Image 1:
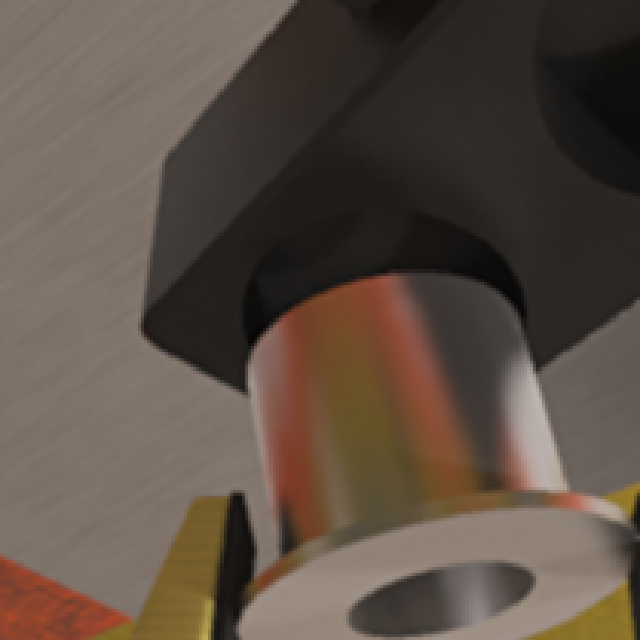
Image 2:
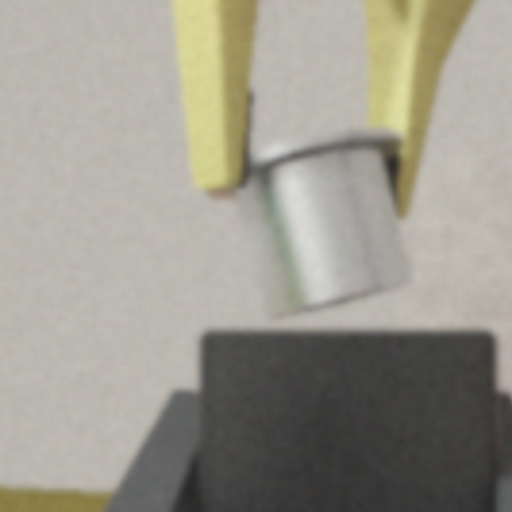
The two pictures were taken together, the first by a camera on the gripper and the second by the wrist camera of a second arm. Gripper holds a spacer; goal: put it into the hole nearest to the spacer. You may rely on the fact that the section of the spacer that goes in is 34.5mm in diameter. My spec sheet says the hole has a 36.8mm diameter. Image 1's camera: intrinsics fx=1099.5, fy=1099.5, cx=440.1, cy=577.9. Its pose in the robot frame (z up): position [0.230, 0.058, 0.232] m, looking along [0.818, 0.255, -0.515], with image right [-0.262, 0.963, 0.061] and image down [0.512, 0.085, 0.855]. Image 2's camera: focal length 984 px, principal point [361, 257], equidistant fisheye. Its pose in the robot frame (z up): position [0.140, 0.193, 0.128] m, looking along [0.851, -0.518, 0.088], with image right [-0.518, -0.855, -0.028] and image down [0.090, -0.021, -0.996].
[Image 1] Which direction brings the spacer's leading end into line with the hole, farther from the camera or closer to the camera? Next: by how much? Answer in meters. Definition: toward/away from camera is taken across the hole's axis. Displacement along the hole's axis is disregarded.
farther, 0.0015 m
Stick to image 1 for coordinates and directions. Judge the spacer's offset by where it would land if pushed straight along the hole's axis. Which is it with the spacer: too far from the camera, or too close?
Too close to the camera, 1.5 mm.
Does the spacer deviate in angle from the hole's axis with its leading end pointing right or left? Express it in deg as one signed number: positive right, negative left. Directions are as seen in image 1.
-10.4
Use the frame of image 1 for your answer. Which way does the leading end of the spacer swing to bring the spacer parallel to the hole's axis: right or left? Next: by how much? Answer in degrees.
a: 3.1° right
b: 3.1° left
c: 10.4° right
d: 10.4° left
c
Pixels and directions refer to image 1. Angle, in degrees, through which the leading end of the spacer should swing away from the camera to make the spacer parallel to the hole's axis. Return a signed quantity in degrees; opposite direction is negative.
10.3
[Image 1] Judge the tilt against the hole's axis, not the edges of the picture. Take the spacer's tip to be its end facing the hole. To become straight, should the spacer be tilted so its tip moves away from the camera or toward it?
It should be tilted so its tip moves away from the camera.
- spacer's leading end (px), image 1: [385, 361]
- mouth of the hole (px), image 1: [384, 324]
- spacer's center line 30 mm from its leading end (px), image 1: [436, 580]
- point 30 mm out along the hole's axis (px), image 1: [388, 513]
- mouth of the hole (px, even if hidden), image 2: [335, 336]
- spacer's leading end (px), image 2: [339, 301]
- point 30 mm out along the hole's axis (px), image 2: [335, 203]
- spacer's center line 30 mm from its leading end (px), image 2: [306, 173]
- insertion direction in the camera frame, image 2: [0.00, 1.00, -0.09]
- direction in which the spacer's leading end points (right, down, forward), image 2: [0.25, 0.96, -0.09]
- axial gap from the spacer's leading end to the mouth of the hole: 0.0079 m
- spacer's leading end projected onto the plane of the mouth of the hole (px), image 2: [339, 336]
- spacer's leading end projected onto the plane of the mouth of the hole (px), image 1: [385, 315]
